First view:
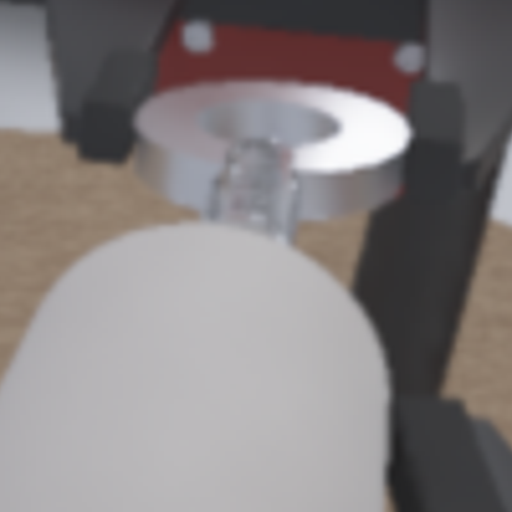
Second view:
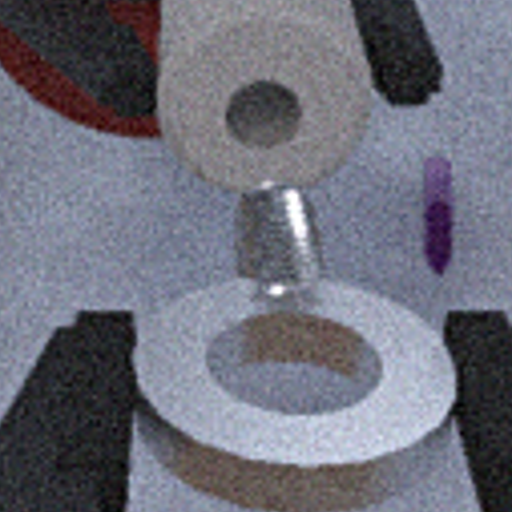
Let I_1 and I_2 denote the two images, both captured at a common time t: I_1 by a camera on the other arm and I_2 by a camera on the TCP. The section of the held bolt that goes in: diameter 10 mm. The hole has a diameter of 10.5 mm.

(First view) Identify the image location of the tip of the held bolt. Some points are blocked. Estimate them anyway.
(239, 260)
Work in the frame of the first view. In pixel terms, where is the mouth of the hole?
(205, 394)
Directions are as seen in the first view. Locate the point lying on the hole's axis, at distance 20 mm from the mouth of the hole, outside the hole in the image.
(229, 297)
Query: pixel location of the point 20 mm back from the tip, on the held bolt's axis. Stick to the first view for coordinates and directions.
(257, 189)
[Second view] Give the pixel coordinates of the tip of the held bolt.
(274, 216)
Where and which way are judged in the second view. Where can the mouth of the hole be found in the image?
(263, 115)
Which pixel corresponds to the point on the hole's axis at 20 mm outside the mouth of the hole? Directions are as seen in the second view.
(270, 183)
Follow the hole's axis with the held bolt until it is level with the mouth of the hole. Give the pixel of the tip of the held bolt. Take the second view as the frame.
(263, 114)
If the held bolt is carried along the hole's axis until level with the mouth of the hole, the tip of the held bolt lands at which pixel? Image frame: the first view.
(205, 392)
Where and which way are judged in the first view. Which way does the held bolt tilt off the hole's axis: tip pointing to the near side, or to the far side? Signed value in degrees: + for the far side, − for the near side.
0
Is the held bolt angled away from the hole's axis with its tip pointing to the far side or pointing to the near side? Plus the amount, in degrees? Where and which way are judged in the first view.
0°
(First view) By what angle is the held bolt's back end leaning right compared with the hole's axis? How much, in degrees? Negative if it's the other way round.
0
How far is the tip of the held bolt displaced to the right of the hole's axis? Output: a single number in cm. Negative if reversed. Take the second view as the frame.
0.00
